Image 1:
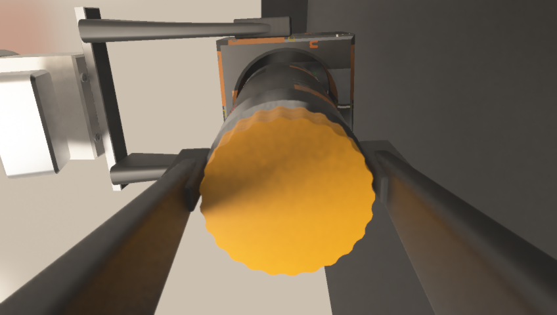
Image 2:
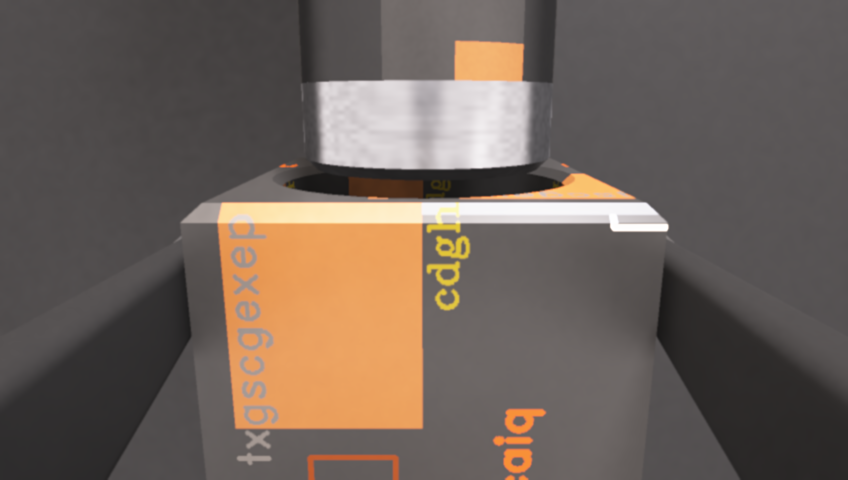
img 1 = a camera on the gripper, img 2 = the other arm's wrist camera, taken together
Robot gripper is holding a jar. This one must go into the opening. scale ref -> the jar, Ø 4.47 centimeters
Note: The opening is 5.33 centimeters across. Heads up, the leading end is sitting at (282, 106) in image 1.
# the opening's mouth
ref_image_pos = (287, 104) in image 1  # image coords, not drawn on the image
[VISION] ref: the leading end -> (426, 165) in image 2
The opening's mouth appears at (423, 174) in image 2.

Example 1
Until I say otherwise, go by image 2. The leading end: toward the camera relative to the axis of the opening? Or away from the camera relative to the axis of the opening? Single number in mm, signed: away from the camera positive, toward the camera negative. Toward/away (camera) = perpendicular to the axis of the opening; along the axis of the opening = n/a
-2
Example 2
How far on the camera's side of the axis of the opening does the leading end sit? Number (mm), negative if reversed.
+2
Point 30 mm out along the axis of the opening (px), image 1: (288, 118)
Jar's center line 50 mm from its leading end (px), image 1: (283, 133)
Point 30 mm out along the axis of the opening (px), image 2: (423, 7)
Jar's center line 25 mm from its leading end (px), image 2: (427, 24)
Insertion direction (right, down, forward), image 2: [0.00, 0.97, 0.24]
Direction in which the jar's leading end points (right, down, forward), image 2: [0.00, 0.97, 0.24]
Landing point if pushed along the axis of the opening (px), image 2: (426, 175)
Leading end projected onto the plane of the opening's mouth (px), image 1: (282, 105)
